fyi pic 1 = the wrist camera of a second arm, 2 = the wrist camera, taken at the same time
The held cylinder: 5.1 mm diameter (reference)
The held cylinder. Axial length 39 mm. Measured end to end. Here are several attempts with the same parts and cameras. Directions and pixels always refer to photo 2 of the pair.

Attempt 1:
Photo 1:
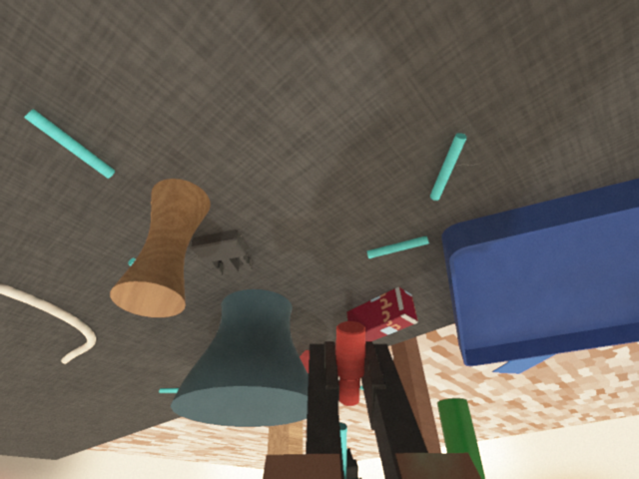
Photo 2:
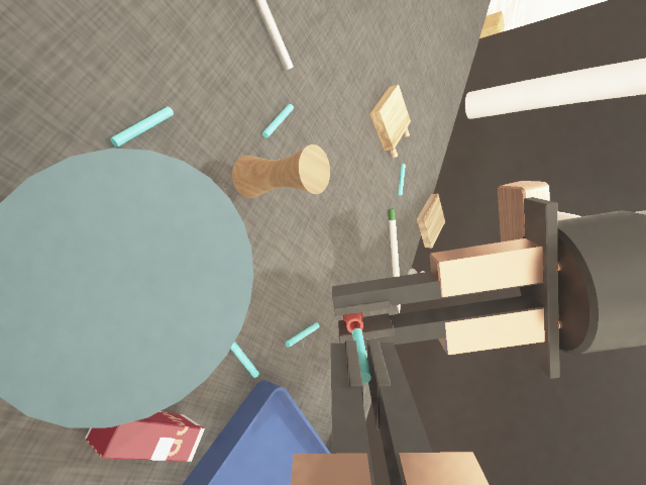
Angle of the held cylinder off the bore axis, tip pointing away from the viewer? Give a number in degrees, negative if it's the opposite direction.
0
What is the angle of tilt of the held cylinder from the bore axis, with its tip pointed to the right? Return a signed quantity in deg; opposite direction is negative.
0
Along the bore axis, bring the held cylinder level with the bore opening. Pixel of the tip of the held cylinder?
x=354, y=321
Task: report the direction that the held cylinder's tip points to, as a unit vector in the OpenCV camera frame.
[0.01, -0.24, 0.97]
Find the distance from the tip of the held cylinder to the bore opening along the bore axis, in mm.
13.1 mm

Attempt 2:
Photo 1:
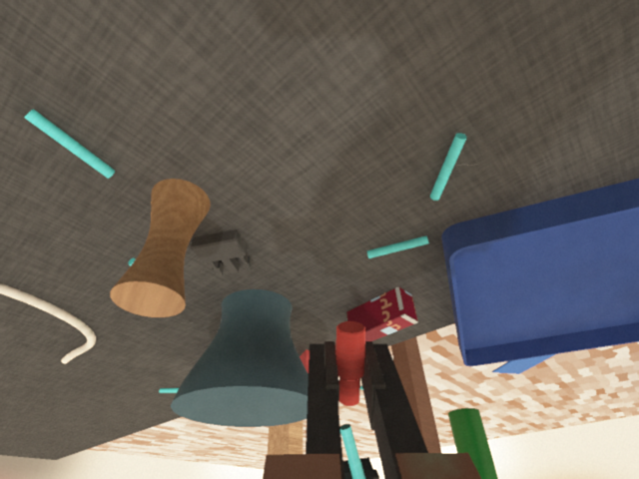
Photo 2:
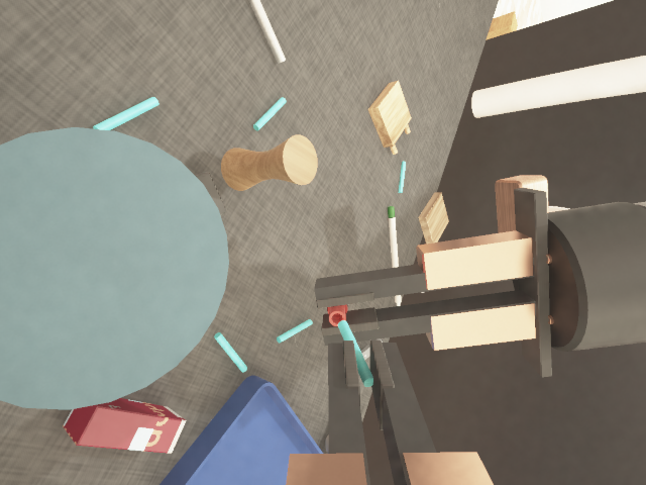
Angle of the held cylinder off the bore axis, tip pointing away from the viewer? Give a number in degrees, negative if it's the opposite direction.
-14
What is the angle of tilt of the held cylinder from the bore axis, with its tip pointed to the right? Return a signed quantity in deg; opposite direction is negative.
-16
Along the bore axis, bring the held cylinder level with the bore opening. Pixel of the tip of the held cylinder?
x=342, y=315
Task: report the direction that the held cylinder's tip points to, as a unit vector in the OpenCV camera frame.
[-0.25, -0.43, 0.87]
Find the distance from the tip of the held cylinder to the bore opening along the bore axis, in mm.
11.2 mm

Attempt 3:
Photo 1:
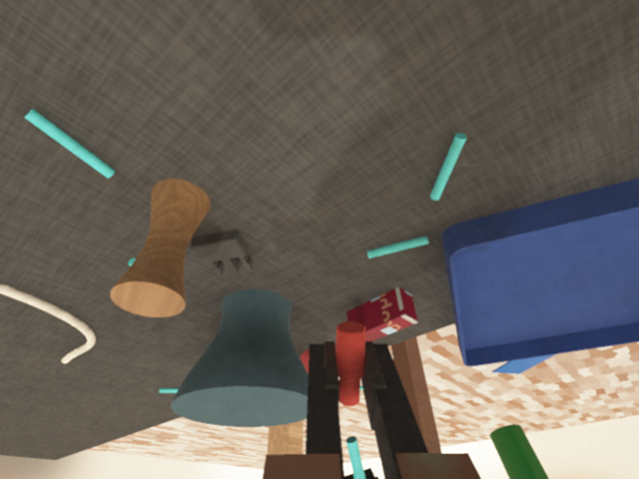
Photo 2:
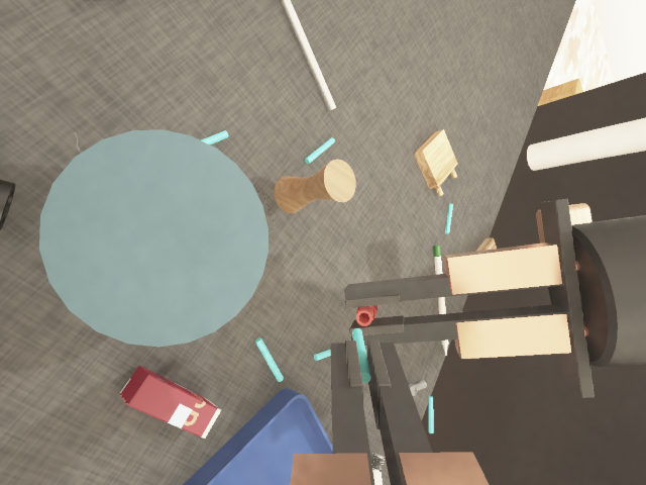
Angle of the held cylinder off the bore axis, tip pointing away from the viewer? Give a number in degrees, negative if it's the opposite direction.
-7
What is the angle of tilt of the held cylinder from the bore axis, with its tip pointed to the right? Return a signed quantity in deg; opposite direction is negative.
-14
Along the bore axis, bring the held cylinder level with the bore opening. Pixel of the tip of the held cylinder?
x=361, y=321
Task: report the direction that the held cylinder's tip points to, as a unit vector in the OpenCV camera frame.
[0.01, -0.24, 0.97]
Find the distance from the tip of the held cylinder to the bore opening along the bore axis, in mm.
21.9 mm

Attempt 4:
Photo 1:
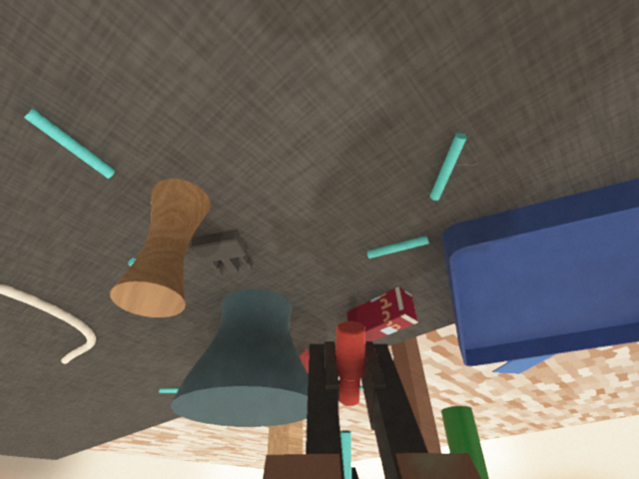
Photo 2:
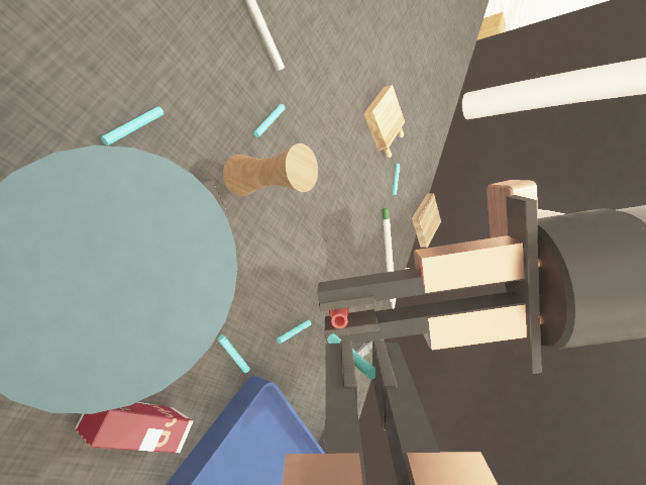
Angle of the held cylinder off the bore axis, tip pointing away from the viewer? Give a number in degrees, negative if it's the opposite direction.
4
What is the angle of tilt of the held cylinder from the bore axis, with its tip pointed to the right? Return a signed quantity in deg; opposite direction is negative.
-25
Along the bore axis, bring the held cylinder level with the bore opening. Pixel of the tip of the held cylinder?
x=331, y=321
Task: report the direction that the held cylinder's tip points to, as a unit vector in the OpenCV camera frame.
[-0.42, -0.13, 0.90]
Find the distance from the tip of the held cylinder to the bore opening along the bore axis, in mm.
20.0 mm

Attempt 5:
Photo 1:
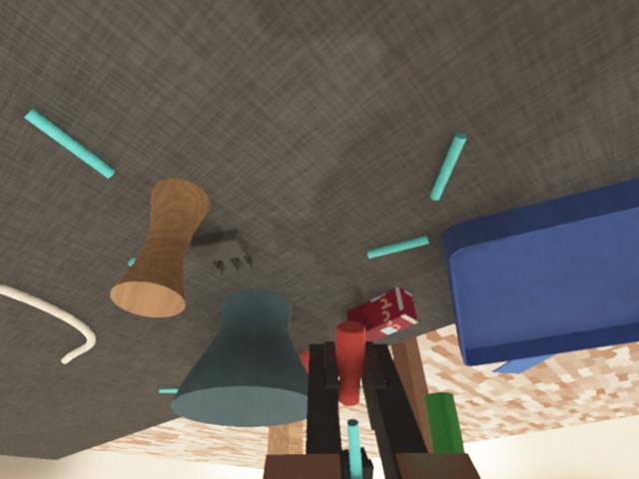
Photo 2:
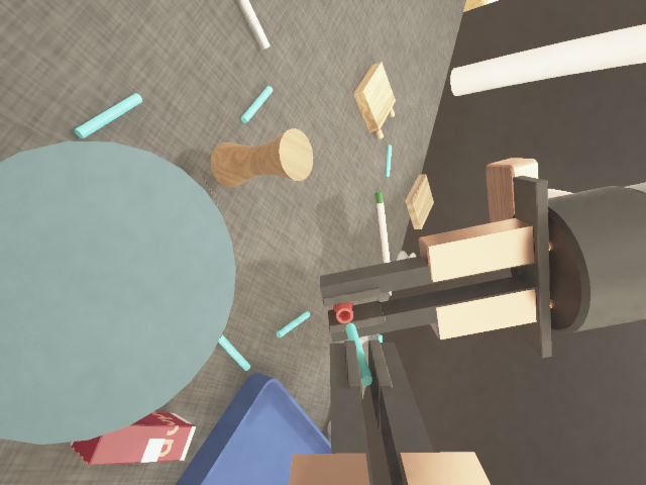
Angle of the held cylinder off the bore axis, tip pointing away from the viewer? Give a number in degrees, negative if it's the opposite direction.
-5
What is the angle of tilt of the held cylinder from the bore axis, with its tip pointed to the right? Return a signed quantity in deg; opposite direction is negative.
-3
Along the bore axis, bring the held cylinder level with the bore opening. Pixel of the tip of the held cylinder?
x=348, y=317
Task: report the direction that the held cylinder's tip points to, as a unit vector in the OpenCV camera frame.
[-0.11, -0.35, 0.93]
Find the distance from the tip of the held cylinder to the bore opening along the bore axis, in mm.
10.3 mm
